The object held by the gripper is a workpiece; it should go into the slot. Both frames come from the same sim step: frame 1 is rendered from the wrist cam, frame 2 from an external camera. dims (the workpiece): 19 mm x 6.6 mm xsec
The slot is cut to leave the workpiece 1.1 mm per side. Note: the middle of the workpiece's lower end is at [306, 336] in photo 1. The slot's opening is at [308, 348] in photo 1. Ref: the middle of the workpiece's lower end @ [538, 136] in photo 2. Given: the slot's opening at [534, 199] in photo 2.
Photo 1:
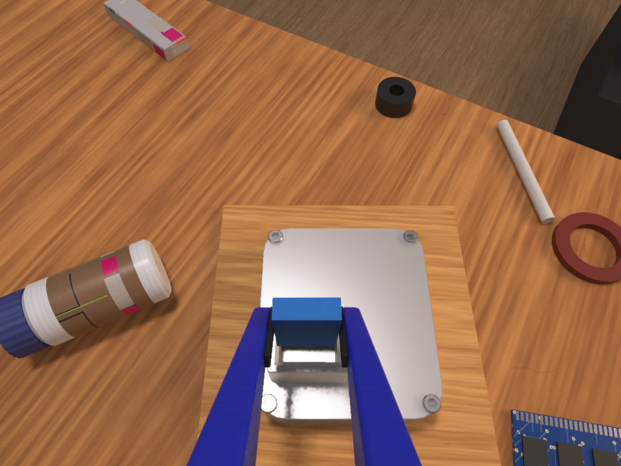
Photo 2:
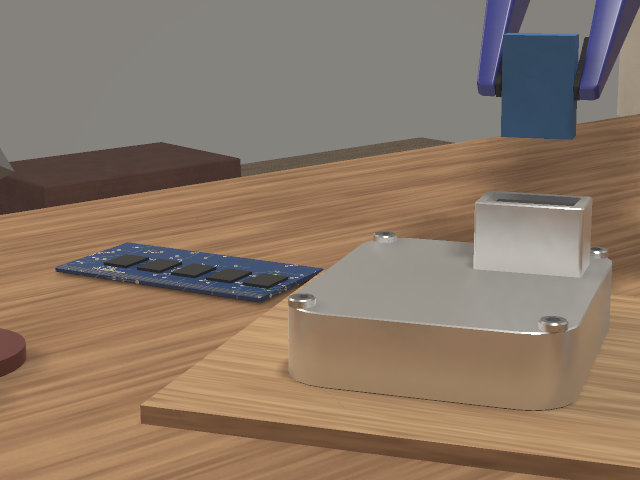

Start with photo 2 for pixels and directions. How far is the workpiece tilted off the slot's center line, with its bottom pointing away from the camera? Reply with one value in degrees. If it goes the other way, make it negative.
0.0
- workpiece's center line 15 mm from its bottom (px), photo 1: [306, 322]
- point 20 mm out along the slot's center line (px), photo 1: [308, 333]
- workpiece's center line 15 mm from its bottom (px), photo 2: [539, 80]
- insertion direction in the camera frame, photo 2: [0.01, 0.97, 0.23]
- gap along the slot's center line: 17 mm
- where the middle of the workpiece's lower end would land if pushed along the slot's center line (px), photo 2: [536, 199]
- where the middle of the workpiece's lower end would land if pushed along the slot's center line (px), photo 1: [306, 349]
